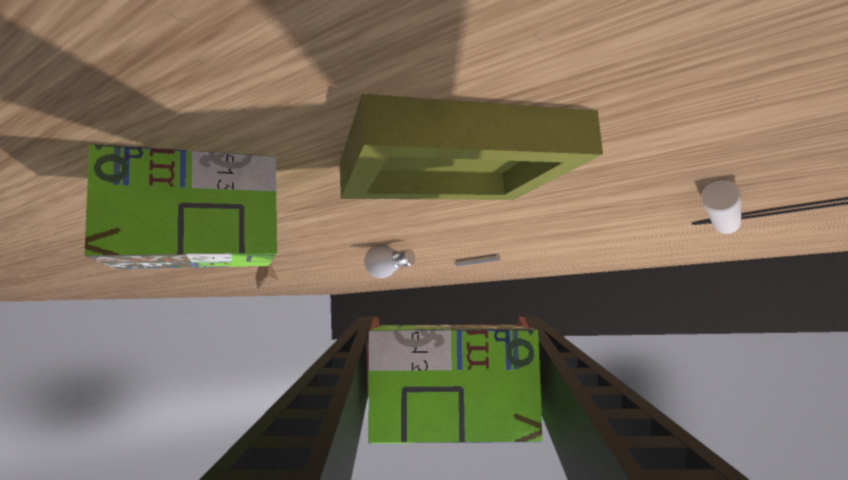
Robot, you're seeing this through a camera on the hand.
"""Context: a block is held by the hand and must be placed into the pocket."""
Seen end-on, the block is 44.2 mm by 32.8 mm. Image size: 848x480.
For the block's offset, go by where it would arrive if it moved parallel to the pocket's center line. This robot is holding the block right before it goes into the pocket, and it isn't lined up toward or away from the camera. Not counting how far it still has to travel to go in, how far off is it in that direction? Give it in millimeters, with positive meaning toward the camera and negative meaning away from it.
-16.6 mm
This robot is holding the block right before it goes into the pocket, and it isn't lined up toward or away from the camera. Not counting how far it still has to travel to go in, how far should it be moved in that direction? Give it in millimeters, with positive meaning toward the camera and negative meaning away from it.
+16.6 mm
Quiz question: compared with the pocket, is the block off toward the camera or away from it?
Away from it
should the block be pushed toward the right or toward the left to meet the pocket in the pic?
toward the right
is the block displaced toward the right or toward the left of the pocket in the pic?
toward the left
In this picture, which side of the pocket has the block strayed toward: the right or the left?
It has strayed toward the left.
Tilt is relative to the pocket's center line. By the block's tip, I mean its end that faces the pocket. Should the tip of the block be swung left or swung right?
It should be swung left.
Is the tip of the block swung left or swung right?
It's swung right.
